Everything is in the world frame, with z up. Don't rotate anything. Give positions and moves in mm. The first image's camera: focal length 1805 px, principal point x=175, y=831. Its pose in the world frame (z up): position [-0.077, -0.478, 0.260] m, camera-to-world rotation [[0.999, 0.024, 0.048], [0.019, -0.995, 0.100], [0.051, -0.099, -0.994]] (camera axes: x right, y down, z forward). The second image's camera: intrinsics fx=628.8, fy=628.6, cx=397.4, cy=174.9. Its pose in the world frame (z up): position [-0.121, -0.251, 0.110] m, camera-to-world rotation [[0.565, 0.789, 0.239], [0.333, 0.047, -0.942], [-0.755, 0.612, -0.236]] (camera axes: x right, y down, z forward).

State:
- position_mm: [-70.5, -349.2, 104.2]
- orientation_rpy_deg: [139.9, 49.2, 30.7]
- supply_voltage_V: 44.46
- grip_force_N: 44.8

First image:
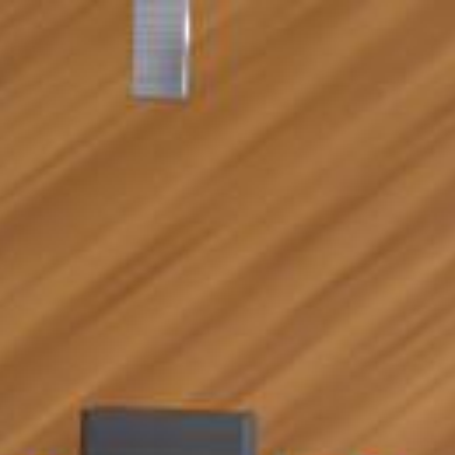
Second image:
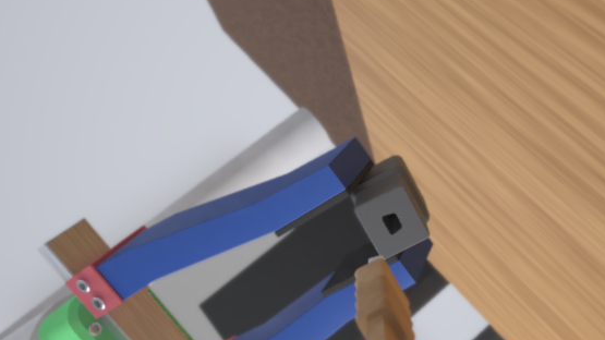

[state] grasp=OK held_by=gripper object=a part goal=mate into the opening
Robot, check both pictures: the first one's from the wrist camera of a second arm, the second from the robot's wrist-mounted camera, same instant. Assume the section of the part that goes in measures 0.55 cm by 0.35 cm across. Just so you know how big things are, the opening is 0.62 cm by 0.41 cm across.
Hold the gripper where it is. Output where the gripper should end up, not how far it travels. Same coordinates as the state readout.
[-70.5, -349.2, 104.2]
